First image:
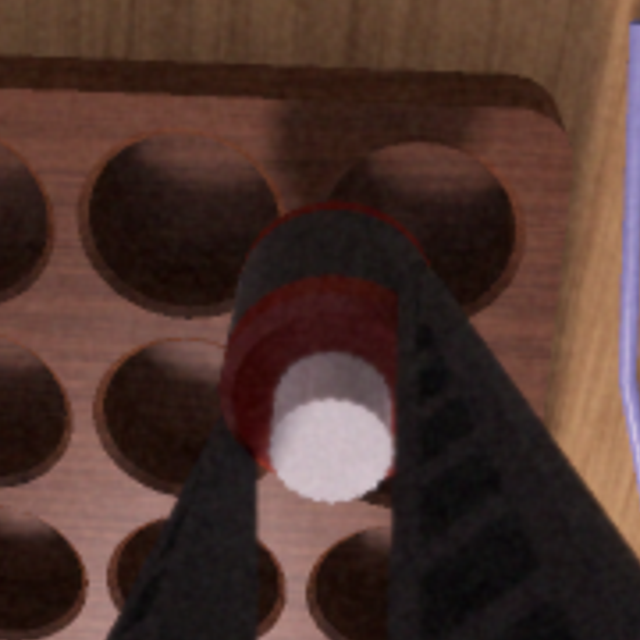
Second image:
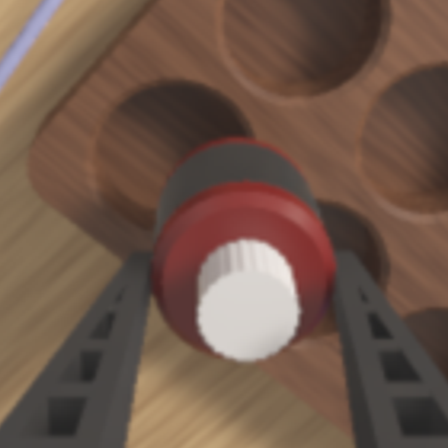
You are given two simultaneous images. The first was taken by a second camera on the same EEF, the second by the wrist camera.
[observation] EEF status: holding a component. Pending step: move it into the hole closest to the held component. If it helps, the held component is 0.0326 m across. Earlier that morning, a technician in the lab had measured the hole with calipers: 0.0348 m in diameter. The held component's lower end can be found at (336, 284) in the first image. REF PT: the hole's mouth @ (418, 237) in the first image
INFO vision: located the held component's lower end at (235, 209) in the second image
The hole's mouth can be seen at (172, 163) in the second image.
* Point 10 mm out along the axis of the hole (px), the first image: (419, 263)
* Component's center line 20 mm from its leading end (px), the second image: (240, 246)

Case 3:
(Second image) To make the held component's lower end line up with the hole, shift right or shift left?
Left

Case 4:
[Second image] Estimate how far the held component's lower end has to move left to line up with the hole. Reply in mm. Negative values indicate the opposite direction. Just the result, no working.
11.5
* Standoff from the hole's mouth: 12.1 mm
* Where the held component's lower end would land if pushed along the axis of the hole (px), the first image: (339, 252)
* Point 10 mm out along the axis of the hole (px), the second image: (174, 177)
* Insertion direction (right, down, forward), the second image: [-0.11, -0.29, 0.95]
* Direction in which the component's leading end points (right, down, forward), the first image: [0.02, -0.40, 0.92]
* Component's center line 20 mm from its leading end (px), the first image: (334, 343)
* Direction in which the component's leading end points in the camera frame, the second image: [-0.06, -0.30, 0.95]

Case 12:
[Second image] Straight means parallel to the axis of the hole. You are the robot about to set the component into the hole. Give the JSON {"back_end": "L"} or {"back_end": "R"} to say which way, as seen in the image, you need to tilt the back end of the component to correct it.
{"back_end": "R"}

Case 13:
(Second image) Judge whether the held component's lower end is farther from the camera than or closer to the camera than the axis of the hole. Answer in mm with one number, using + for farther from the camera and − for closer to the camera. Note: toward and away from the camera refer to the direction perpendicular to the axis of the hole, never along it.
8.6

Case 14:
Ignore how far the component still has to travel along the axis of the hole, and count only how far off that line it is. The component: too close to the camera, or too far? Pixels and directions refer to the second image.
Too far
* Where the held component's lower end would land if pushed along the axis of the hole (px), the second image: (230, 189)

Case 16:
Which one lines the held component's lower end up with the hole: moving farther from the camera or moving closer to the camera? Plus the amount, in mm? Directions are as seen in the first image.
3.6 mm closer

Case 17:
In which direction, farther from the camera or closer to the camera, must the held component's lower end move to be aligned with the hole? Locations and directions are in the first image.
Closer
